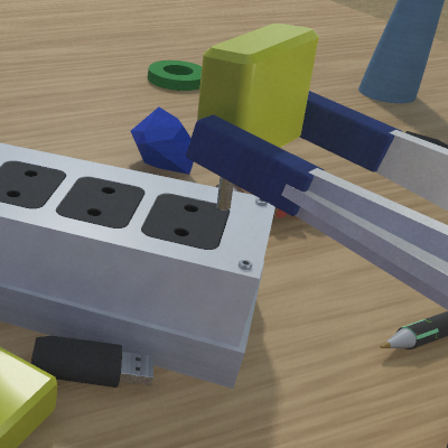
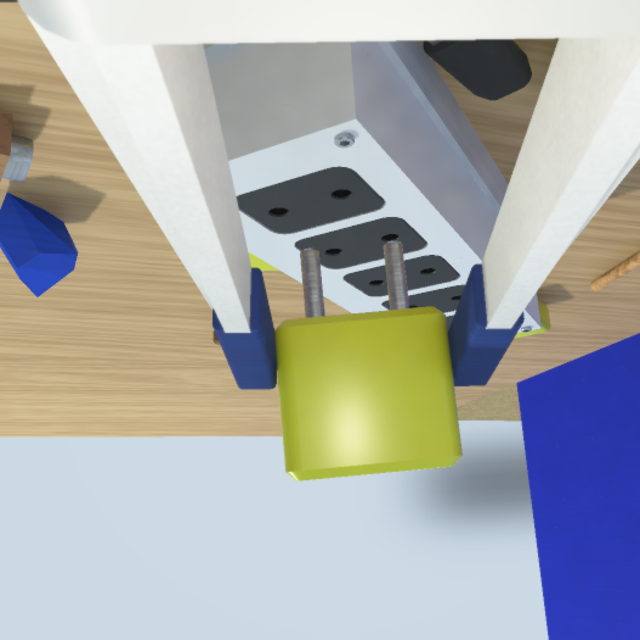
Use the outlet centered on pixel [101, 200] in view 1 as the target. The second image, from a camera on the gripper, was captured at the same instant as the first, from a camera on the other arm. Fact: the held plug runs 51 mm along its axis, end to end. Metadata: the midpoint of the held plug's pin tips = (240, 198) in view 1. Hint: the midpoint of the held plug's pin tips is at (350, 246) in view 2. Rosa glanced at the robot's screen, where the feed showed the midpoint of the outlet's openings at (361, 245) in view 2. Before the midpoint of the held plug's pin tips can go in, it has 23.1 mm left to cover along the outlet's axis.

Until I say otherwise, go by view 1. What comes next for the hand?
Swing the held plug's tail end 6° right, pivoting on its tip. Turn it 26° counterclockwise, as seen from its tail end. Shift the held plug 48 mm left and 25 mm away from the camera. Then slide it straight in.
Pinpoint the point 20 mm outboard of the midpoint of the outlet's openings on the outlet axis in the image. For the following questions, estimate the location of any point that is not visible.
(107, 154)
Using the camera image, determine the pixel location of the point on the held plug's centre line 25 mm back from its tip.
(250, 125)
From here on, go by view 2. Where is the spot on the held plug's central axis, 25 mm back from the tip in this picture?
(361, 355)
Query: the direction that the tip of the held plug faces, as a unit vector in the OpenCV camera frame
[-0.09, -0.98, 0.17]
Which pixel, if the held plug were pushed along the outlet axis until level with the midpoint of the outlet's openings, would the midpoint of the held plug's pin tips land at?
(344, 155)
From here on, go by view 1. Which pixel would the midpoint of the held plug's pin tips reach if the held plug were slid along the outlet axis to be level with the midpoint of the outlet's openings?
(225, 256)
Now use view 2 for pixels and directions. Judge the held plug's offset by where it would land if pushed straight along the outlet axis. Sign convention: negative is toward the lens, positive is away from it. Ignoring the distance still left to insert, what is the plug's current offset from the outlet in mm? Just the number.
-54
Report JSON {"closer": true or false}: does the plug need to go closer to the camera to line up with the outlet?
{"closer": false}
